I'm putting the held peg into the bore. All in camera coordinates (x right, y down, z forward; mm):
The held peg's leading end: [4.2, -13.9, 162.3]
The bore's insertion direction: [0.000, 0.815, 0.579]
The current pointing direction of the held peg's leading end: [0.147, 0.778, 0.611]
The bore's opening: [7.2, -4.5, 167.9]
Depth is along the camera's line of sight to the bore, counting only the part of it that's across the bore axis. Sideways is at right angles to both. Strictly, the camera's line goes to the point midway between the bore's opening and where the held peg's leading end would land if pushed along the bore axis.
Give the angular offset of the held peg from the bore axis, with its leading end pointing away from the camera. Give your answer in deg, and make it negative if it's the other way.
3

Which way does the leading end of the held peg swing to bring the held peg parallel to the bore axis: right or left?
Left

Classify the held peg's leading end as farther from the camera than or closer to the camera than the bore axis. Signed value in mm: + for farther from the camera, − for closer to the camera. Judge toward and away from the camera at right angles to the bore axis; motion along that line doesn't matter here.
0.7

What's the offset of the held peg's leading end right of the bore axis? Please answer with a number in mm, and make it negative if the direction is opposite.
-3.1
